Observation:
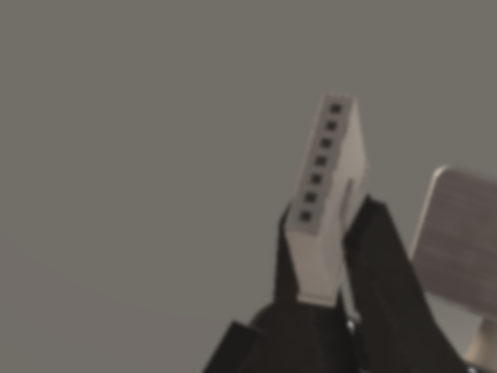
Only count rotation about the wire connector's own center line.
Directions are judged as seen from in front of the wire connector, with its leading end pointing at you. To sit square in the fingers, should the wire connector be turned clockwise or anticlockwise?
Clockwise

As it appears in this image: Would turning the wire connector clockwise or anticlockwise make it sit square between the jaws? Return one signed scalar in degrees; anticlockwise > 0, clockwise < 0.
-12

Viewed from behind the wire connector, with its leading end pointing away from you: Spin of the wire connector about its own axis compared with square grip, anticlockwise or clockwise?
Clockwise

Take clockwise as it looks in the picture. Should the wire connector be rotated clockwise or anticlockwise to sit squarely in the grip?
Clockwise
